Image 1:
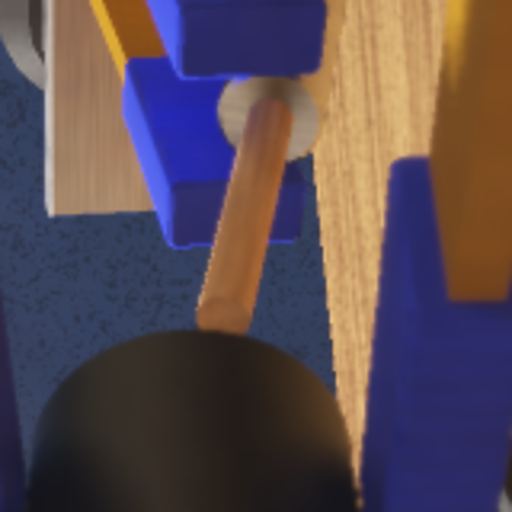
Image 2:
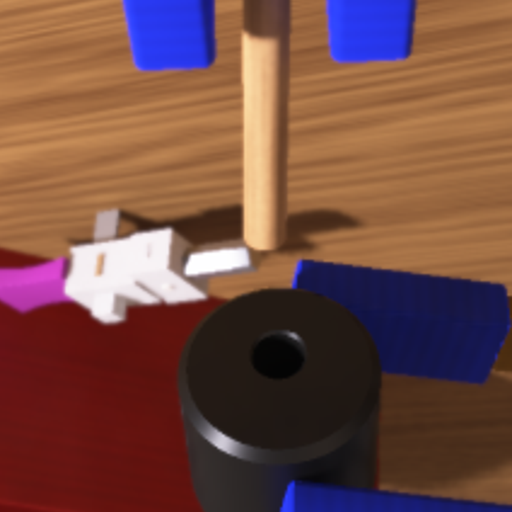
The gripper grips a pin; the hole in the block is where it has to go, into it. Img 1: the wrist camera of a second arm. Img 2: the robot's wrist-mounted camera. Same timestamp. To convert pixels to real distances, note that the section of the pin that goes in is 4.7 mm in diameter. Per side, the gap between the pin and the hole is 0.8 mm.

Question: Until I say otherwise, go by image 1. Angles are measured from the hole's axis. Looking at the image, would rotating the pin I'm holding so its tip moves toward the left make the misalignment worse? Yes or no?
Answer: Yes
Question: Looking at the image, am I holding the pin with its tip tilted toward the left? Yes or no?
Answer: Yes
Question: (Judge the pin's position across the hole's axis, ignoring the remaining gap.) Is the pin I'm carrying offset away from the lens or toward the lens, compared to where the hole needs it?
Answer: It's offset away from the lens.
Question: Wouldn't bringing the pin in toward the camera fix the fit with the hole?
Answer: Yes
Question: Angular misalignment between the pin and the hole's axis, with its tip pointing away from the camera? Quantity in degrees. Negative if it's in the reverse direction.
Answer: +1.3
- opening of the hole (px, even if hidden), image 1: (210, 455)
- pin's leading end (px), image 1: (223, 319)
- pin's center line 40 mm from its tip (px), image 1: (277, 89)
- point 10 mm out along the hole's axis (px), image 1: (206, 379)
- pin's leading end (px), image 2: (265, 236)
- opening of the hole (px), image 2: (278, 354)
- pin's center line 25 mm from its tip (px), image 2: (266, 43)
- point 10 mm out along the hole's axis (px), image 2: (276, 304)
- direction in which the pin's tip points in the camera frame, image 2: [-0.01, 0.83, 0.55]
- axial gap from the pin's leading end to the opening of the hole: 20.1 mm
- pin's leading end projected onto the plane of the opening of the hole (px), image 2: (271, 341)
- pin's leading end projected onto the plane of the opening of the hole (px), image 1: (232, 465)
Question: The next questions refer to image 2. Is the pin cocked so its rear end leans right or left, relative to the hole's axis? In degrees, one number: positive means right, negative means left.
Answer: +2.6
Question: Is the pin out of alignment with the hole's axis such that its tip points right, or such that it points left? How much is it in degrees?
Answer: left, 2.6°
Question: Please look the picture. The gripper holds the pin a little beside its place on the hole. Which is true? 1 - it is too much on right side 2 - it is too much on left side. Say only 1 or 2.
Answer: 2
